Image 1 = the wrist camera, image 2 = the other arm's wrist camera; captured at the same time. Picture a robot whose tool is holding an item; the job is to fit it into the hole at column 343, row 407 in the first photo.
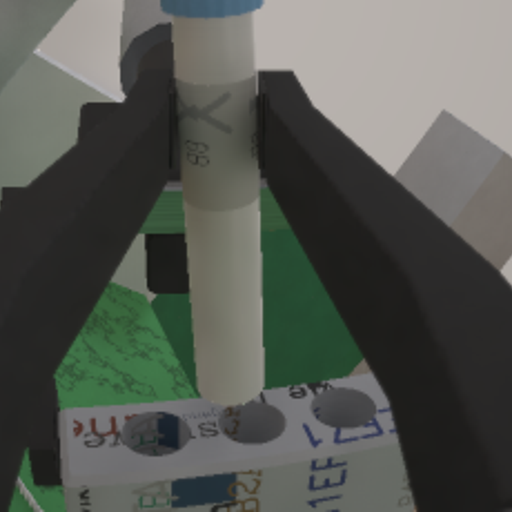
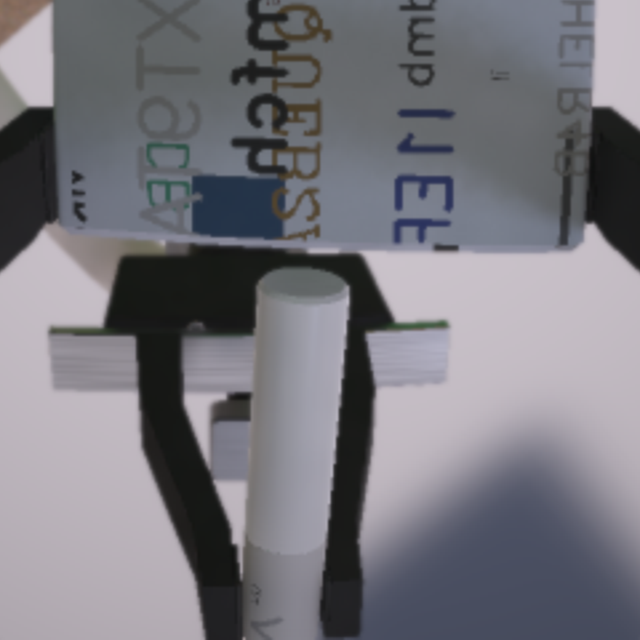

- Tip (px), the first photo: (230,386)
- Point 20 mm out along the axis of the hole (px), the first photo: (351,346)
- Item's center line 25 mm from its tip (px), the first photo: (226,306)
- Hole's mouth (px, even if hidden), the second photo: (465,231)
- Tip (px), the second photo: (304,282)
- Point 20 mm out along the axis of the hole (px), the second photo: (460,334)
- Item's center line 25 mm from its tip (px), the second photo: (295,405)
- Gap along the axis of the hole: 9 mm
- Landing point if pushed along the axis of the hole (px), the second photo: (304,236)
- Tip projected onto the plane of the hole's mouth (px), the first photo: (229,411)
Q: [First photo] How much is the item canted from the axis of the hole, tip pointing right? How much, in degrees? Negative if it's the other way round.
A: 3
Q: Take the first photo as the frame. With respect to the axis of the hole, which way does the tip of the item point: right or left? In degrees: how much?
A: 3 deg right
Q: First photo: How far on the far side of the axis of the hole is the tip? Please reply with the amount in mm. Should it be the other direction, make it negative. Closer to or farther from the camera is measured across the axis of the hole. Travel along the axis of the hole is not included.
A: -4
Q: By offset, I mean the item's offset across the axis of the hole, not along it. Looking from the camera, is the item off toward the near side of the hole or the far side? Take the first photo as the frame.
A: Near side
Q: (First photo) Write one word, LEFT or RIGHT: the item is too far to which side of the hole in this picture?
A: LEFT
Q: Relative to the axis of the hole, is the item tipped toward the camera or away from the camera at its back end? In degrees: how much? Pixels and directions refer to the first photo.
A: 2 deg toward
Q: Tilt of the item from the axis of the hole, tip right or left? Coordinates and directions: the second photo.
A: Right
